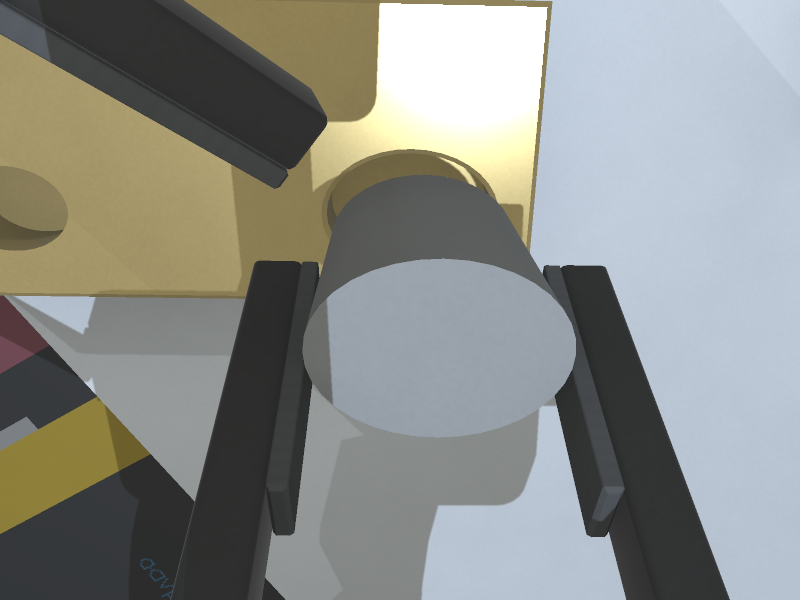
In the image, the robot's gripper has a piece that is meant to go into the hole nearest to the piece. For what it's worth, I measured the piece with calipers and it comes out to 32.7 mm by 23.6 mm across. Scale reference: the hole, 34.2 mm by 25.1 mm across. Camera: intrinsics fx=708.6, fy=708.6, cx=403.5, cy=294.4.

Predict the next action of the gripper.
Move the piece 1.8 mm left. Then guide it straight in.
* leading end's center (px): x=422, y=239
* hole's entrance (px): x=410, y=215
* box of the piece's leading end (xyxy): [333, 175, 512, 299]
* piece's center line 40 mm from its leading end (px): x=436, y=329
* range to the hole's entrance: 14.5 cm
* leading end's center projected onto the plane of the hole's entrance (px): x=419, y=214
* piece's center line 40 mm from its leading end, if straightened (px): x=436, y=329
